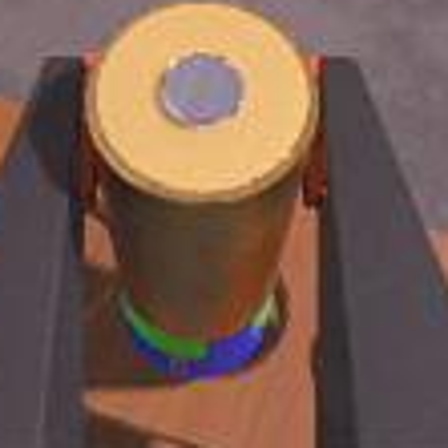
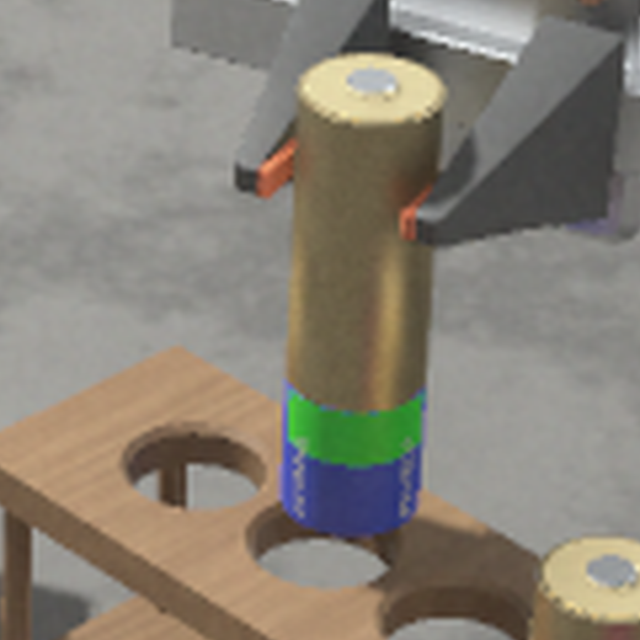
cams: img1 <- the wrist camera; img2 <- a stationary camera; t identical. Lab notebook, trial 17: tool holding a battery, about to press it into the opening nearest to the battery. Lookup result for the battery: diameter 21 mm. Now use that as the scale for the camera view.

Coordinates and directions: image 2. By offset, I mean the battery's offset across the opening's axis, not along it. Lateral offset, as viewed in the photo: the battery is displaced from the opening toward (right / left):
Right
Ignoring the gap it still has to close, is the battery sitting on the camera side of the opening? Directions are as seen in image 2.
No
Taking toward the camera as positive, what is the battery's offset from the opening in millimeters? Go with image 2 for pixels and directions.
-1.5 mm
